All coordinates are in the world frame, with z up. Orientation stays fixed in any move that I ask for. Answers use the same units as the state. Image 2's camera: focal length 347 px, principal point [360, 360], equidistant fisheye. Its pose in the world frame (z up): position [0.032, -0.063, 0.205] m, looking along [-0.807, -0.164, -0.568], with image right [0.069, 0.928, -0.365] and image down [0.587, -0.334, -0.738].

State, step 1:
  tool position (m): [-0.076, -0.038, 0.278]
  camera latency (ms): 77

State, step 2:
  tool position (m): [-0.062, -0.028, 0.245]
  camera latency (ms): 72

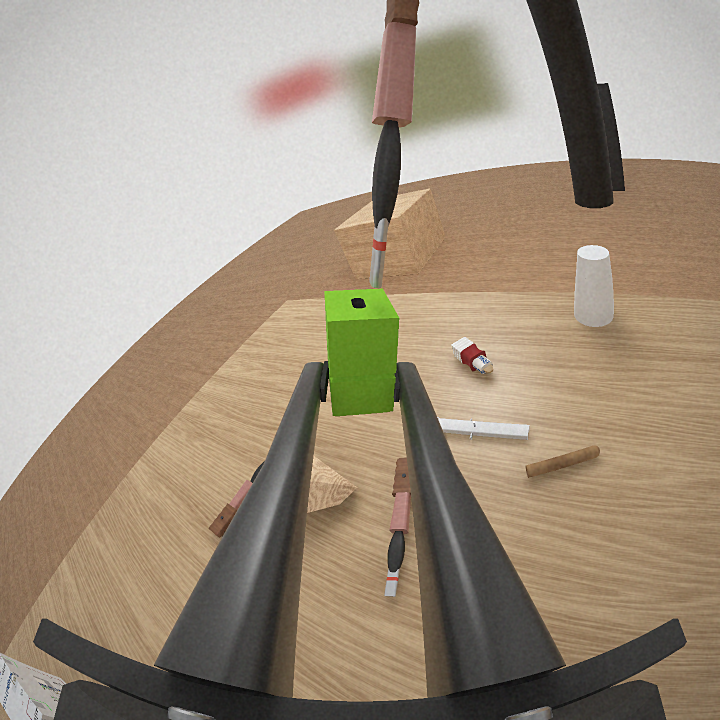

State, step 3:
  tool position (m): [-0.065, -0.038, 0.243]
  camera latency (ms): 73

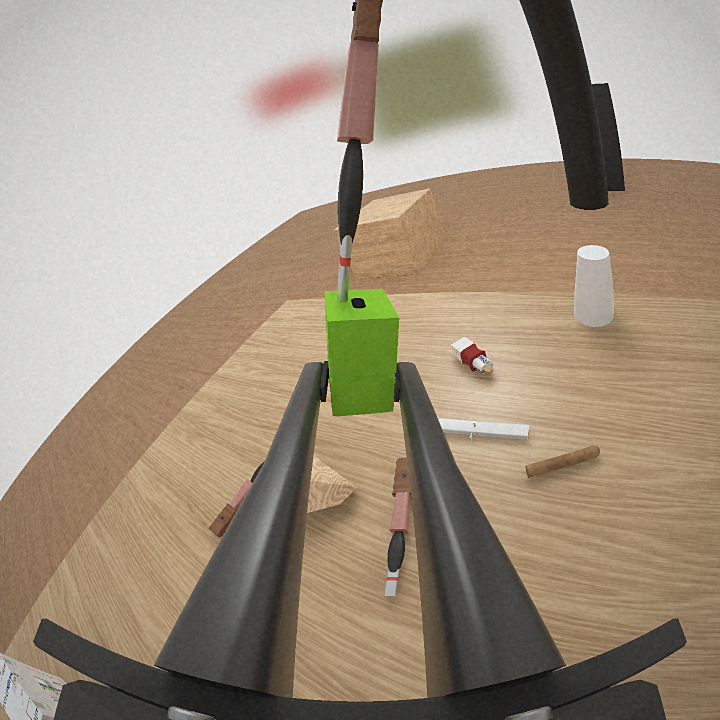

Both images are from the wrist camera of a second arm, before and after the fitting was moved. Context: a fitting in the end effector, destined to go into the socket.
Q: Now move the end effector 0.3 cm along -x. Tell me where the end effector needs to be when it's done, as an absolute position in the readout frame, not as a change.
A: [-0.068, -0.038, 0.243]
